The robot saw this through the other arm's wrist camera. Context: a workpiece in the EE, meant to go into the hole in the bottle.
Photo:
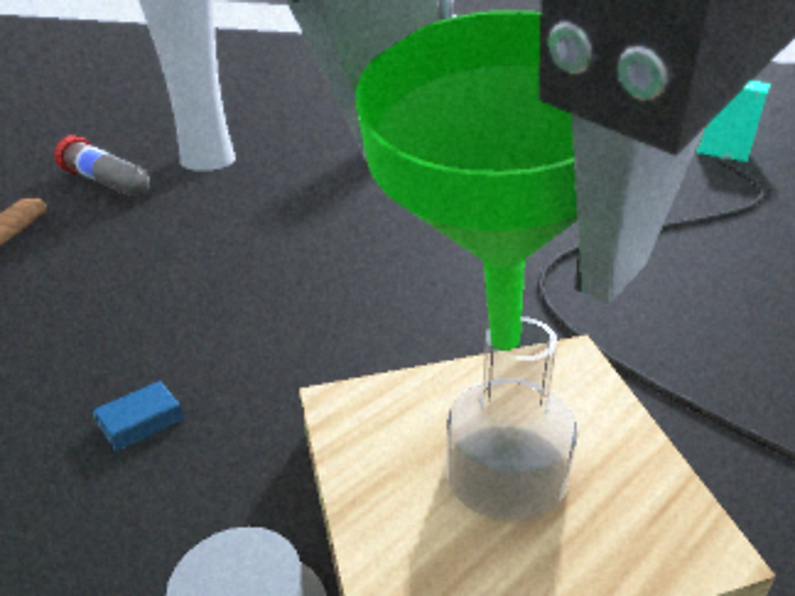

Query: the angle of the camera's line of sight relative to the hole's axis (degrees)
53°
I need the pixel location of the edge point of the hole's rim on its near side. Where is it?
(519, 355)
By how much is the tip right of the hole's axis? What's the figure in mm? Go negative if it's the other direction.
-3
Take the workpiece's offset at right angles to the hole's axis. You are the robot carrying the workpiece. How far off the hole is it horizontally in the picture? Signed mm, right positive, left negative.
-3 mm
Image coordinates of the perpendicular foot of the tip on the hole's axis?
(521, 334)
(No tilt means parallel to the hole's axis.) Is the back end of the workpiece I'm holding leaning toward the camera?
Yes.
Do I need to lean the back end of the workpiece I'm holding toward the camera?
No.
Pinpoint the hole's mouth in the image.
(521, 337)
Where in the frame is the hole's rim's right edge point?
(550, 340)
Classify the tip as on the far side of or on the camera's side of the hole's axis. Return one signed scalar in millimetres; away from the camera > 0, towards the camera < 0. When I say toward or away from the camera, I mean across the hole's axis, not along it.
-2
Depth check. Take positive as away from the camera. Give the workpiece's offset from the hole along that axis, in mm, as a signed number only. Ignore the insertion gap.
-2
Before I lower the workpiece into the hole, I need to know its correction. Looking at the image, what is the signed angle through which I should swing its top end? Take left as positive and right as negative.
-4°
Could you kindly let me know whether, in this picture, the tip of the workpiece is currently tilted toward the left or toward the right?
The tip is tilted toward the right.
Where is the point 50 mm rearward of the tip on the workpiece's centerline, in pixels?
(501, 155)
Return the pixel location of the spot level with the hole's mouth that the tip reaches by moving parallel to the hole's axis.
(505, 342)
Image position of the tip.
(505, 338)
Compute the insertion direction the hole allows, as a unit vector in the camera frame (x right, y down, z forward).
[-0.03, 0.81, 0.59]
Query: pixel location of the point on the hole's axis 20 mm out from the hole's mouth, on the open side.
(529, 262)
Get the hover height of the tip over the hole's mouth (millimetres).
1 mm
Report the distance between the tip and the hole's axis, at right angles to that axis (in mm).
4 mm
